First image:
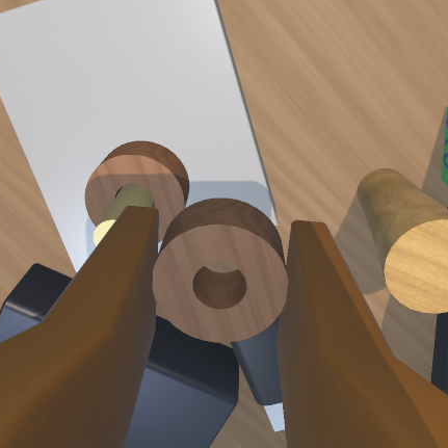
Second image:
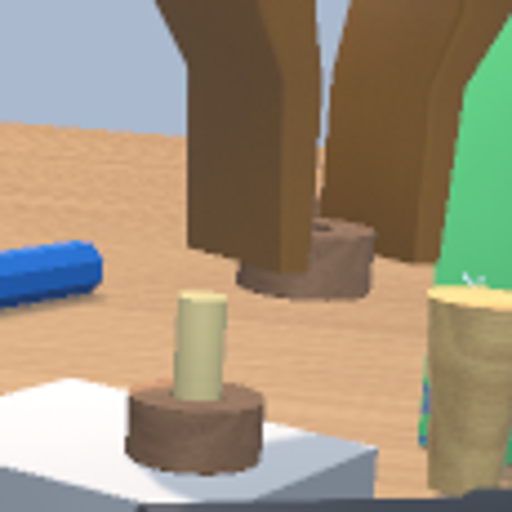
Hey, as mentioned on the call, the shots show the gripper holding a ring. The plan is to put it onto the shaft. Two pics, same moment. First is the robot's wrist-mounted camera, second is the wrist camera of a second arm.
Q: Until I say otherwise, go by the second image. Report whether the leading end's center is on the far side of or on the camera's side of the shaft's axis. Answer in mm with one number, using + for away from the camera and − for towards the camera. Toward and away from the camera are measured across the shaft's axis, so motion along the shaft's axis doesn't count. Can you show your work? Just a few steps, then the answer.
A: The second image: leading end at [303, 288], shaft at [203, 296]
The first image: leading end at [222, 252], shaft at [114, 239]
Let g be the gap along the axis, d the offset away from the second image's camera, and s the offset to the right in the second image
s ≈ 14.7 mm
In the second image it looks 2.1 mm out along the axis: 0.98 g + 0.18 d - 0.01 s = 2.1
In the first image it looks -5.9 mm out along the axis: 0.55 g - 0.81 d + 0.2 s = -5.9
Solving: g = 0.3 mm, d = 11.1 mm
Answer: 11.1
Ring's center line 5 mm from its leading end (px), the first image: [220, 269]
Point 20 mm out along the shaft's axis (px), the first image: [71, 318]
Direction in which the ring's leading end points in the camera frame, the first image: [0.06, -0.29, 0.96]
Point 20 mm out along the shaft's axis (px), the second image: [211, 157]
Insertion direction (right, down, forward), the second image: [-0.07, 0.96, 0.27]
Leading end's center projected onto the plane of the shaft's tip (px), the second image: [303, 289]
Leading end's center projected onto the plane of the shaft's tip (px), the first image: [222, 251]
